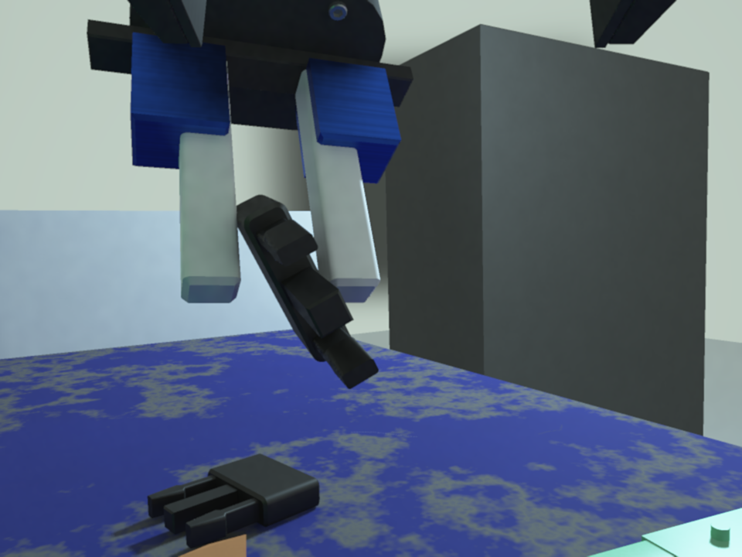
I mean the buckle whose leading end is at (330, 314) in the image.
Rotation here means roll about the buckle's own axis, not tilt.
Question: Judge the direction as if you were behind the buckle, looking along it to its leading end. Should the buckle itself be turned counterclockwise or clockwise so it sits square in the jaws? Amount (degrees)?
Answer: Counterclockwise, 30°
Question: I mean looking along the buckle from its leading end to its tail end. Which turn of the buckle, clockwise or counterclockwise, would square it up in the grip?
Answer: Clockwise
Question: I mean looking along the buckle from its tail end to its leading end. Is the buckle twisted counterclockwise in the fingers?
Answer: No
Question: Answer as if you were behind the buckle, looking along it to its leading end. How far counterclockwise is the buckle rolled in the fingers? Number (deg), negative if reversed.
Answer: -30
